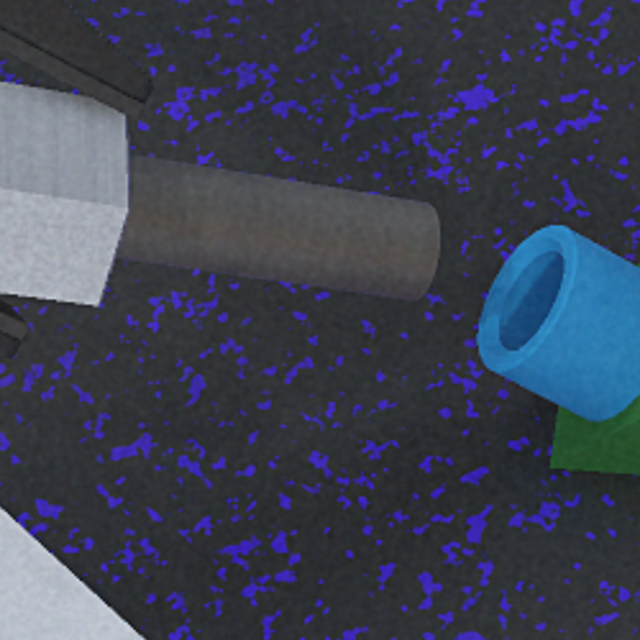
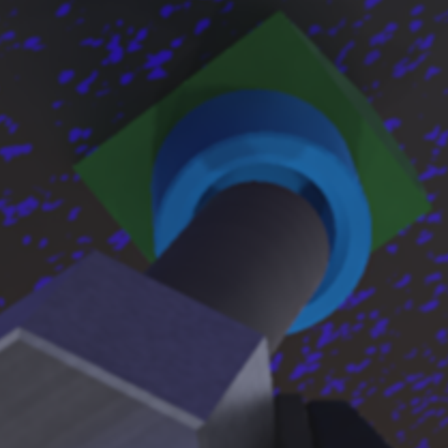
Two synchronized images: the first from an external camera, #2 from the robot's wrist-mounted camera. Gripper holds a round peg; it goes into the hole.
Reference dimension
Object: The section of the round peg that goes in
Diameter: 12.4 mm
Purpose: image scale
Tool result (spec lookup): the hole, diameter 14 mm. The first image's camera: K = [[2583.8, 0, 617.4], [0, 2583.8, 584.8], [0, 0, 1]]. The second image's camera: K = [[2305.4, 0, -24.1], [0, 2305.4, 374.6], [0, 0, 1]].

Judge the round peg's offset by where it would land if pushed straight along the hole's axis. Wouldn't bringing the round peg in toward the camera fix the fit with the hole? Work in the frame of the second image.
No

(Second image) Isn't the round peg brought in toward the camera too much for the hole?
Yes

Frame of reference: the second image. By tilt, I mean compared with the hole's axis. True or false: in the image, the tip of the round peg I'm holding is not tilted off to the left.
True

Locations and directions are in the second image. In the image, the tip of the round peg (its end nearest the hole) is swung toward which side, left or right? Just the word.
right

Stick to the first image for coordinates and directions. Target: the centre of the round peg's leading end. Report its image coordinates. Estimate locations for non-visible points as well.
(419, 251)

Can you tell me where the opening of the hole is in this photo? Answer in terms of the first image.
(524, 296)

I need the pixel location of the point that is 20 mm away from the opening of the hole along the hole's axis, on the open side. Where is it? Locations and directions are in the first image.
(395, 227)

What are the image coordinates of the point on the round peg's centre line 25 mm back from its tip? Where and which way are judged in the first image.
(230, 222)

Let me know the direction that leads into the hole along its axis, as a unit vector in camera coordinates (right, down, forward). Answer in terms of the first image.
[0.77, 0.37, 0.52]

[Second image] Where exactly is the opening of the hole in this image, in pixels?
(263, 237)

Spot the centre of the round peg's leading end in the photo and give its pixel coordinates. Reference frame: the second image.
(260, 247)

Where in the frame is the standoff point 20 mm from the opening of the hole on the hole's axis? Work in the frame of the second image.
(278, 309)

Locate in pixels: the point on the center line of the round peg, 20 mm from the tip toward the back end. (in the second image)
(199, 324)

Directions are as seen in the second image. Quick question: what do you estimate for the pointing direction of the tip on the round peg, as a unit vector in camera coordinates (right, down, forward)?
[0.35, -0.36, 0.86]

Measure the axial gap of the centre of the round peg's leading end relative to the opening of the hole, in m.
0.014

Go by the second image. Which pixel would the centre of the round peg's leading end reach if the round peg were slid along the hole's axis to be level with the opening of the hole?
(250, 200)

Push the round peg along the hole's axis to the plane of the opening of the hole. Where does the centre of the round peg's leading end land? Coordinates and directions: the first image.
(508, 299)

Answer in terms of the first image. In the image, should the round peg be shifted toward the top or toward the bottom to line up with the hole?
Toward the top

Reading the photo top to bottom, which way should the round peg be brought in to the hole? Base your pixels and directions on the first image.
Toward the top
